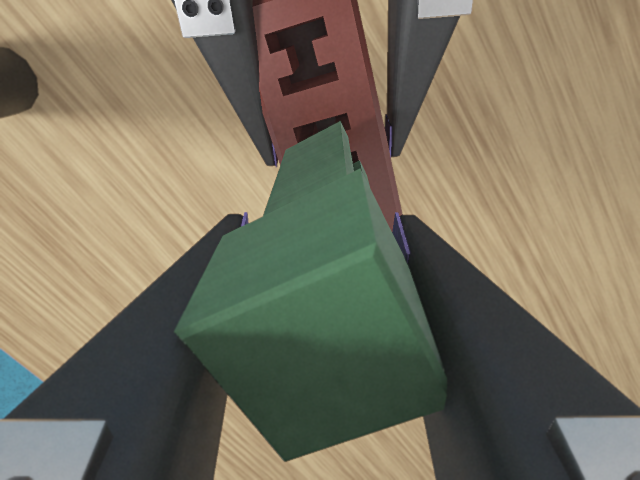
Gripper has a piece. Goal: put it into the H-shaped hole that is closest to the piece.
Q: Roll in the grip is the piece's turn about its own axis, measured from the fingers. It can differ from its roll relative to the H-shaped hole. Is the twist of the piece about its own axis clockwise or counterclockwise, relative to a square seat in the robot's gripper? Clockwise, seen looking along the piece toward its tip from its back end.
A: Counterclockwise

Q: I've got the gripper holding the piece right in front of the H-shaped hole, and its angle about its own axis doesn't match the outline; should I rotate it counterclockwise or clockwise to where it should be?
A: Rotate it 12° clockwise.

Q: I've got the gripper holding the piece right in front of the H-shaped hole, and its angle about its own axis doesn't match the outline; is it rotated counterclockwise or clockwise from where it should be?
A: It's rotated 12° counterclockwise from where it should be.

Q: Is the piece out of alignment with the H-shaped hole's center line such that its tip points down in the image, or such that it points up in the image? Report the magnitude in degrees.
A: 0°

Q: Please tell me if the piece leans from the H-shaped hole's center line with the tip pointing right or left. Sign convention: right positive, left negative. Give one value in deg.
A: 0
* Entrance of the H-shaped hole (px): (327, 147)
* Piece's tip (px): (326, 162)
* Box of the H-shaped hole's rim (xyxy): [295, 114, 358, 178]
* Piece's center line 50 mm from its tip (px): (325, 222)

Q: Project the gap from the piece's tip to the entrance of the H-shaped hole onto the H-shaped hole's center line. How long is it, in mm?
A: Unclear from nearly end-on: roughly 13 to 31 mm. A side view would help.
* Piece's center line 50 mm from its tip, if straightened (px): (325, 222)
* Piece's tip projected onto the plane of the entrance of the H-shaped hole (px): (327, 147)
